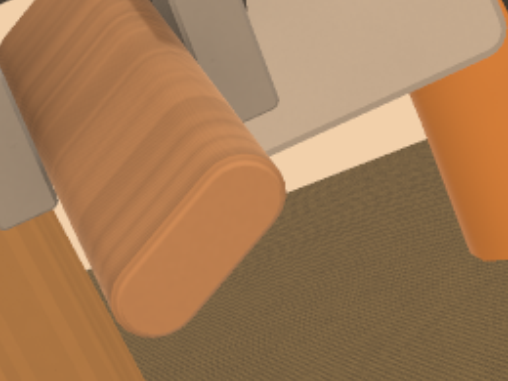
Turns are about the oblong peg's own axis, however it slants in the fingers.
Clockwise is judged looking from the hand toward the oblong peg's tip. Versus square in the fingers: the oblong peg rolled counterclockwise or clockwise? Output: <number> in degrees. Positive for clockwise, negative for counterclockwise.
29
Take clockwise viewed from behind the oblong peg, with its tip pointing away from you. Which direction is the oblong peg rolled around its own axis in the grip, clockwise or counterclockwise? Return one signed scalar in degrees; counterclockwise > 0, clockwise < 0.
-29
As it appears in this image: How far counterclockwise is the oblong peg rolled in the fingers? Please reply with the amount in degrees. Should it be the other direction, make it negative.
29
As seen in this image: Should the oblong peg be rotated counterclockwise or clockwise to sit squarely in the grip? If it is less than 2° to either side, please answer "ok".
Clockwise
